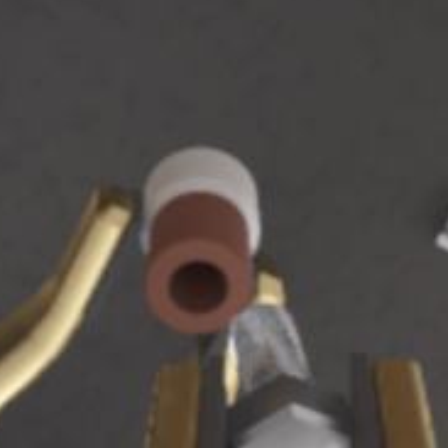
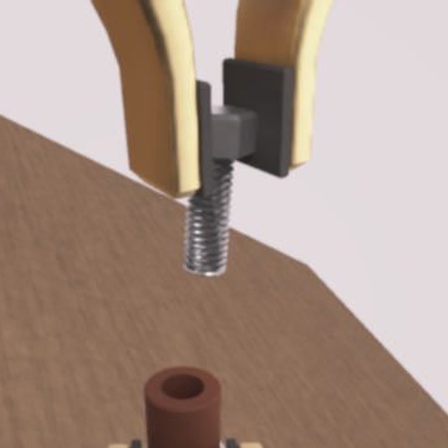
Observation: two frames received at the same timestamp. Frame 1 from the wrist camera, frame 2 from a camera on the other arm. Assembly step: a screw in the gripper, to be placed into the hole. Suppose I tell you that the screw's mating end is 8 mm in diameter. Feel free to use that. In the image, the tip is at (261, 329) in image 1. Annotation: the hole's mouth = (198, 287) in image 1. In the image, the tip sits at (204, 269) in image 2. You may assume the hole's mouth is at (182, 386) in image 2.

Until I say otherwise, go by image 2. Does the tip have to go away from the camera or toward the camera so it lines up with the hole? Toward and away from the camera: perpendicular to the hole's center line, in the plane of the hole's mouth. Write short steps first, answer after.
Image 2: tip at (204, 269), hole at (182, 386)
Image 1: tip at (261, 329), hole at (198, 287)
Let g be the gap along the axis, d the offset away from image 2's camera, and s the offset to the right in image 2
s ≈ 4.2 mm
In image 2 it looks 21.6 mm out along the axis: 0.82 g + 0.58 d - 0.01 s = 21.6
In image 1 it looks 4.9 mm out along the axis: 0.48 g - 0.78 d + 0.4 s = 4.9
Solving: g = 20.4 mm, d = 8.4 mm
Answer: Toward
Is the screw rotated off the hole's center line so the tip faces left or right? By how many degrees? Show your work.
Tip at (204, 269)
20 mm back along its center line: (212, 158)
If it were straight, that would be at (205, 160)
The difference has a component of 7.2 px right
At about 5.93 px/mm, that's 7.2 / 5.93 = 1.2 mm
Its tail end leans asin(1.2 / 20) = 3° that way, so its tip points left
Answer: Left, 3°
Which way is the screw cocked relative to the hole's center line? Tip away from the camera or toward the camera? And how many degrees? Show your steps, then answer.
If it were straight, the screw would be seen about 66° from end-on
It's seen about 69° from end-on
Its tail end leans 69 - 66 = 3° away from the camera, so its tip points toward the camera
Answer: Toward, 3°
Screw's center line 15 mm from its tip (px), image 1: (278, 398)
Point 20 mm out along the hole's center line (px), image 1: (196, 366)
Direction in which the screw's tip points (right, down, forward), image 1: [-0.13, -0.37, 0.92]
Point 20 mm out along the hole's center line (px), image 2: (181, 292)
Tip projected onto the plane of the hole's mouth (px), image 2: (204, 362)
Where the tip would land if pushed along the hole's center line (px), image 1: (255, 251)
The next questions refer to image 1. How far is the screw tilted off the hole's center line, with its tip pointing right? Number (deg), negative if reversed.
-5
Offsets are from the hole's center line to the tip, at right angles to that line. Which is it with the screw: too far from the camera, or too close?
Too close to the camera, 5.2 mm.
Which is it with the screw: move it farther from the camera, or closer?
Move it farther from the camera, 5.2 mm.
